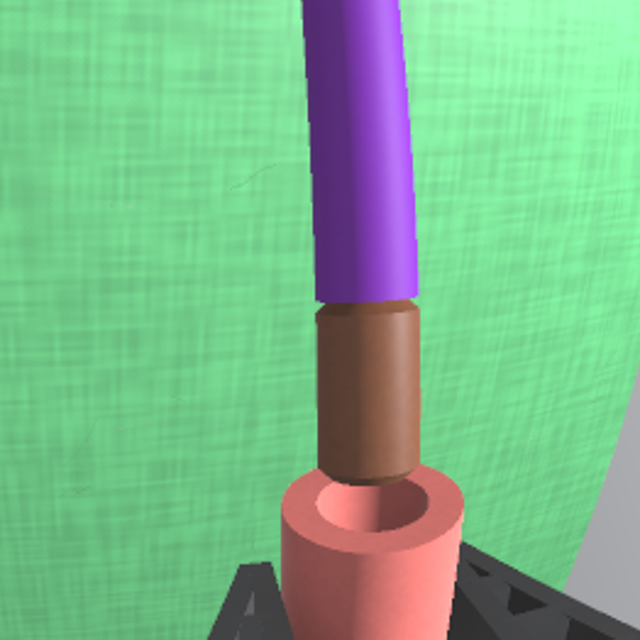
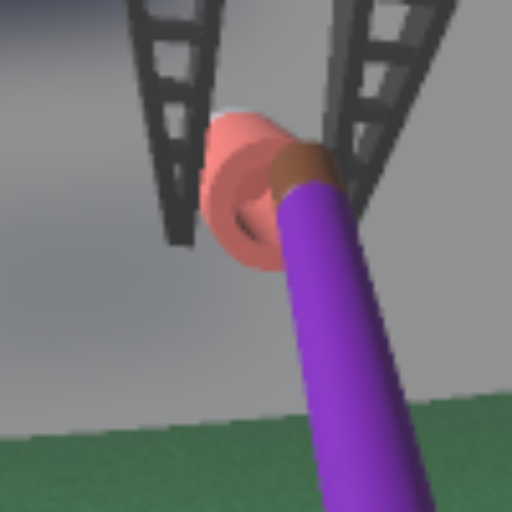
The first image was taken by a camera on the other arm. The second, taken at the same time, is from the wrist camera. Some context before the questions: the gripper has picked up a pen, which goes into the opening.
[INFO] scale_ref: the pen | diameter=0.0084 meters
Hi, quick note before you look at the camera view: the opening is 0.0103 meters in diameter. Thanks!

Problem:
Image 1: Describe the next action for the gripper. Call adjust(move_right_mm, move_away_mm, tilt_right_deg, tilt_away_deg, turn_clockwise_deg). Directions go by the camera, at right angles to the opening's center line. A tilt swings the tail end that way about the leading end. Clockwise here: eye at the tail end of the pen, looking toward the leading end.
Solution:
adjust(0.5, 5.7, 2, -14, 0)
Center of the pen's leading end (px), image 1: x=368, y=475
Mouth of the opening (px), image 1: x=372, y=501
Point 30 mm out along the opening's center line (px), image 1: x=377, y=181
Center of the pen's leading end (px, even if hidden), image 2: x=303, y=170
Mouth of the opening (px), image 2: x=274, y=204
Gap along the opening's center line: 6 mm
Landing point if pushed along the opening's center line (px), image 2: x=295, y=164
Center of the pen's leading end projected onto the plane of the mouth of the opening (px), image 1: x=365, y=535
